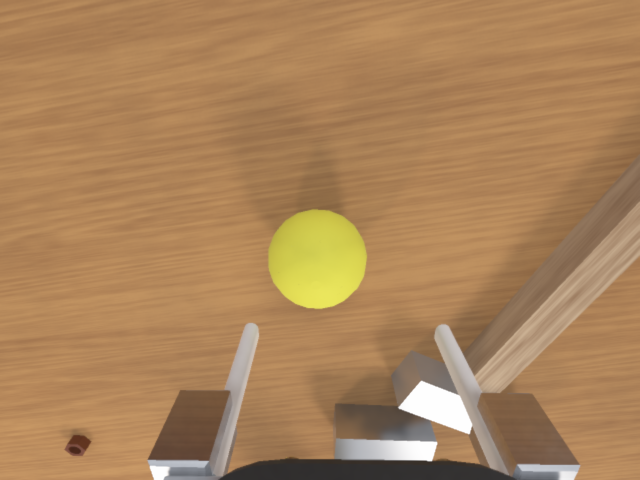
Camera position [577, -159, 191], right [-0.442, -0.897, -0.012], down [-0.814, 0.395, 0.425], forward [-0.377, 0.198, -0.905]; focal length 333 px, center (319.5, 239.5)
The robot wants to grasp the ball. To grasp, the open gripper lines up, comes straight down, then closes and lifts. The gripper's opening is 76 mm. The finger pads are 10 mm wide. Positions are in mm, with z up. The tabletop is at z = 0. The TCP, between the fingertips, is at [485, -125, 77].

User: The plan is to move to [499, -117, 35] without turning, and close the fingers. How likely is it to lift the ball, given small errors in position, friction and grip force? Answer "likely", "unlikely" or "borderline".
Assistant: borderline

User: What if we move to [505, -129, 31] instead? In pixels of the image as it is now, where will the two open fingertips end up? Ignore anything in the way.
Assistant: [261, 244] and [404, 244]

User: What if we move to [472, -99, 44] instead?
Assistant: [241, 323] and [378, 324]
